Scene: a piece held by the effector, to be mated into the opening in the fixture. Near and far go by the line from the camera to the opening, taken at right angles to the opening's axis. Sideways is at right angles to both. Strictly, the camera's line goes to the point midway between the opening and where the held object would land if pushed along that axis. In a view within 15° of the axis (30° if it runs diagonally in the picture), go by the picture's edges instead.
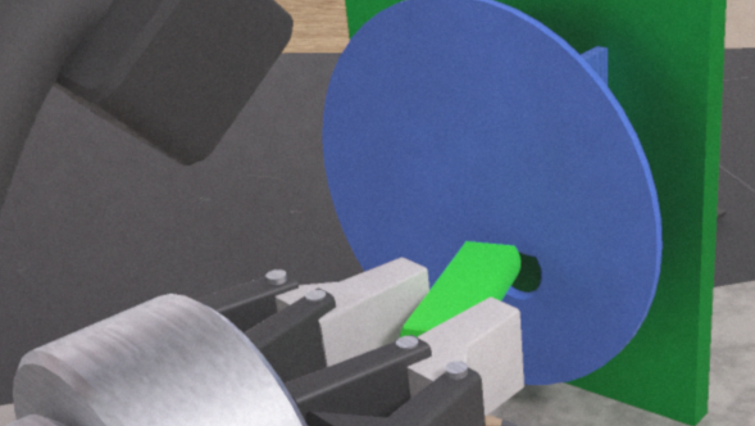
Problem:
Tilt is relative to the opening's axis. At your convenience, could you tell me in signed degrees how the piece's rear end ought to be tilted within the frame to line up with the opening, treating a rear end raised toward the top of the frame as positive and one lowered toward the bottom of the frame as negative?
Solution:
+12°
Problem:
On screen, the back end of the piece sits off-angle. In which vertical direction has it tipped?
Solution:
Down
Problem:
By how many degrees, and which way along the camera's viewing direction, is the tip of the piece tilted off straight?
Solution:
15° away from the camera
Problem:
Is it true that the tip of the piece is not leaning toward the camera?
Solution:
Yes
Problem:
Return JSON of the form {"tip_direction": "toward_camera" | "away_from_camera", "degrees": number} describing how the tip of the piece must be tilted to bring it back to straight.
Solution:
{"tip_direction": "toward_camera", "degrees": 15}
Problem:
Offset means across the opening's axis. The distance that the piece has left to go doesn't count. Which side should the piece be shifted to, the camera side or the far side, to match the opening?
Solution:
The far side, 5 mm.
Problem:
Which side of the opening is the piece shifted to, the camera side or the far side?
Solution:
The camera side, 5 mm.
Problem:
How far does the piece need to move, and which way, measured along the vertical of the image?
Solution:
6 mm toward the bottom
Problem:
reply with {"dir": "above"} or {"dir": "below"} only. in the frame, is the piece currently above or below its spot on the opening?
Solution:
{"dir": "above"}
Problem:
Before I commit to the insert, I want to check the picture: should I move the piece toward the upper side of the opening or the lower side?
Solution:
Move it toward the lower side in the picture.
